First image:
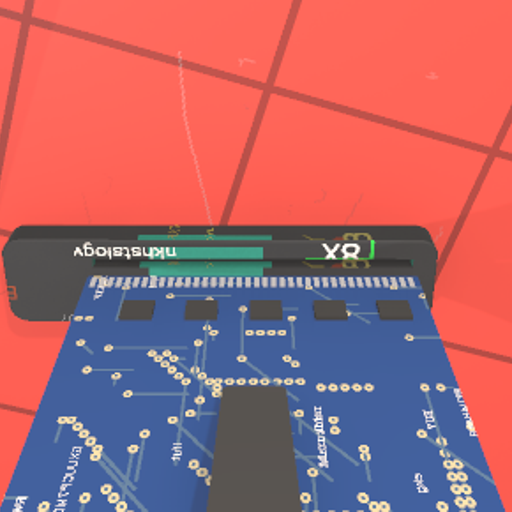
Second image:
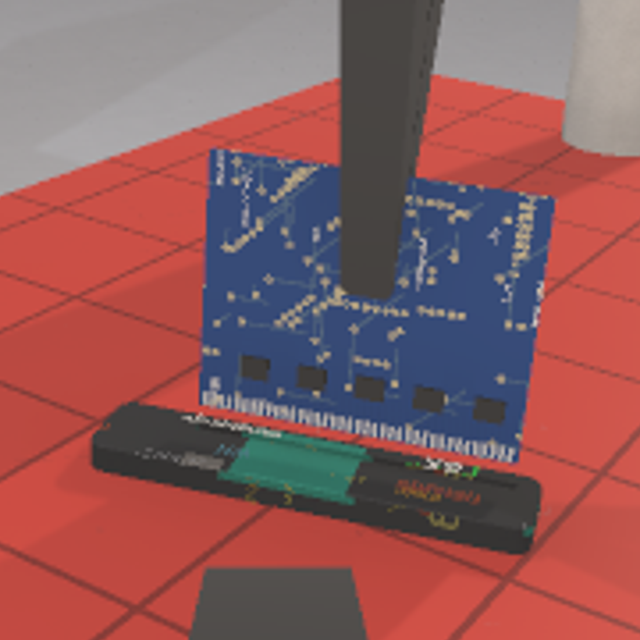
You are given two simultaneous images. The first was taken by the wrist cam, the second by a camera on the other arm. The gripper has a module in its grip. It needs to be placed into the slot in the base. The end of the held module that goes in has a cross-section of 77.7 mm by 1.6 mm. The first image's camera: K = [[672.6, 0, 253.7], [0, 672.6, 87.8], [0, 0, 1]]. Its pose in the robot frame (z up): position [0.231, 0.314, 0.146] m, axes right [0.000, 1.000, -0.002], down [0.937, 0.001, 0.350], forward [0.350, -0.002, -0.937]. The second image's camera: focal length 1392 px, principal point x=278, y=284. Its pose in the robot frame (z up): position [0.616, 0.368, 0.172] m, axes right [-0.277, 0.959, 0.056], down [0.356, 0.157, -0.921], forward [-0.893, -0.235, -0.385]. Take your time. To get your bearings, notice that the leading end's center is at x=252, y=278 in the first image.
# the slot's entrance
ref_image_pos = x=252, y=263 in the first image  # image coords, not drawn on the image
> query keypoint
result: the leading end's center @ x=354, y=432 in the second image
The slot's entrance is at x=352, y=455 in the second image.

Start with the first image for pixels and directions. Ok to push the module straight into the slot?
Yes. It's lined up and straight, so guide it straight in.
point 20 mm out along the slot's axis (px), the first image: x=252, y=317
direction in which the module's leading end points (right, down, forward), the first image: [0.00, -0.35, 0.94]
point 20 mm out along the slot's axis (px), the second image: x=359, y=380
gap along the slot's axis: 6.2 mm
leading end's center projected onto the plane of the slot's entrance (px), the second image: x=352, y=455
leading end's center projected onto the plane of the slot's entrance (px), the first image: x=252, y=263
